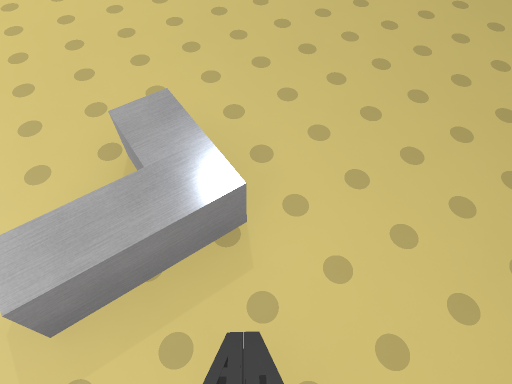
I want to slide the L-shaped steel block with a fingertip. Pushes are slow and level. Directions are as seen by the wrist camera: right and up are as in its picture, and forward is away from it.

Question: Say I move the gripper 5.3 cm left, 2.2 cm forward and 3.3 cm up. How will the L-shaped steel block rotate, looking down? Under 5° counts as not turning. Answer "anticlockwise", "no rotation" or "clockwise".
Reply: clockwise
